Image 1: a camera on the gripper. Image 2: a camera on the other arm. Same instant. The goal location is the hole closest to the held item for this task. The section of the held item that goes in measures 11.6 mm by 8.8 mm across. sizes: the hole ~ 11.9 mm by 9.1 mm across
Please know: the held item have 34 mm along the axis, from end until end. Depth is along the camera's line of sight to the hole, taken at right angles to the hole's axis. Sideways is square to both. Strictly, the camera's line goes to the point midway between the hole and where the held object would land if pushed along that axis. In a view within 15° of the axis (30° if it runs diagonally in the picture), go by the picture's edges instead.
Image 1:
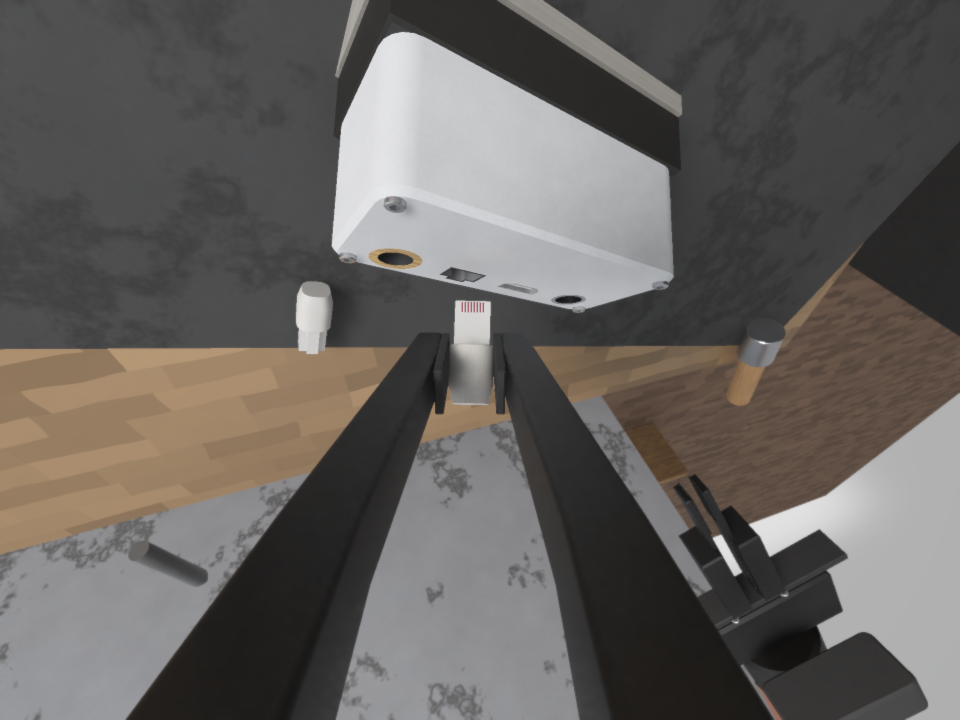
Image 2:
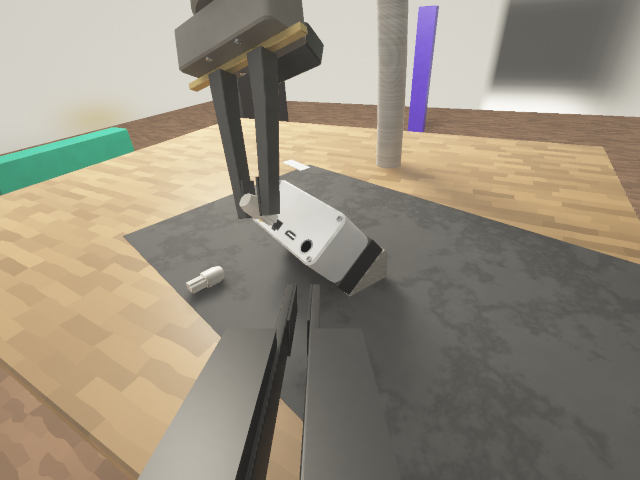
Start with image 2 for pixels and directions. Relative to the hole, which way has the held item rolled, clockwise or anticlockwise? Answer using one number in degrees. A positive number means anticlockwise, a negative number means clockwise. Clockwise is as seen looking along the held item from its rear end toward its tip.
32
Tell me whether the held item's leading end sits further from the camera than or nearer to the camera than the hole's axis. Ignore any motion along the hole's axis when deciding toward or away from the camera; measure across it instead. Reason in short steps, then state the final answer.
Image 2: tip at (272, 220), hole at (277, 224)
Image 1: tip at (473, 303), hole at (463, 275)
Let g be the gap along the axis, d the offset away from image 2's camera, and s the offset downward in image 2
s ≈ -0.6 mm
In image 2 it looks 5.0 mm out along the axis: 0.79 g + 0.61 d = 5.0
In image 1 it looks 9.3 mm out along the axis: 0.94 g - 0.16 d + 0.3 s = 9.3
Solving: g = 9.4 mm, d = -4.0 mm
Final answer: nearer
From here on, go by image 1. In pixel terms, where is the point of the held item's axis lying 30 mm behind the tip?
(470, 392)
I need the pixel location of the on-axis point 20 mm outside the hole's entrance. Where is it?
(461, 332)
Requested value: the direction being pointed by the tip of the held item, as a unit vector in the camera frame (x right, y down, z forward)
[0.03, -0.99, 0.15]
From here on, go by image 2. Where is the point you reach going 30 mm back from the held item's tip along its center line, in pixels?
(248, 202)
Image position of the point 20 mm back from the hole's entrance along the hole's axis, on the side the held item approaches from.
(262, 213)
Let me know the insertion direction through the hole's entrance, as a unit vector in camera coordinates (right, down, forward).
[0.55, 0.44, 0.71]
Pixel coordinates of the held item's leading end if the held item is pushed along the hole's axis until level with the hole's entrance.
(279, 225)
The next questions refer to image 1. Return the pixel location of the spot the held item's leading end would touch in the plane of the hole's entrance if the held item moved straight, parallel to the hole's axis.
(473, 276)
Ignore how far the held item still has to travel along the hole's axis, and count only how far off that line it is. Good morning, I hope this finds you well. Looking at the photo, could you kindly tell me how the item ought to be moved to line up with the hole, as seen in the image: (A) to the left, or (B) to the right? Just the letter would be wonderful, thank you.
A
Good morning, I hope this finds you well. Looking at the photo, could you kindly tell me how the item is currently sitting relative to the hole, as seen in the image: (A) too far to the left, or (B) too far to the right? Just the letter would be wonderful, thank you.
B
